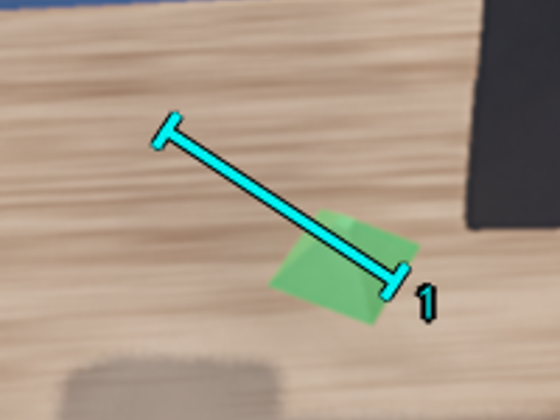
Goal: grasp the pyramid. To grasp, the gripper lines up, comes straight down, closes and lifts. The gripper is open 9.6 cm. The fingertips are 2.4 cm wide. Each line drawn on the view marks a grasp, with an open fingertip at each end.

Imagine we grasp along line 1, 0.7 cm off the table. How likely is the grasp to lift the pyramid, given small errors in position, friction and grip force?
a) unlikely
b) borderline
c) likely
a
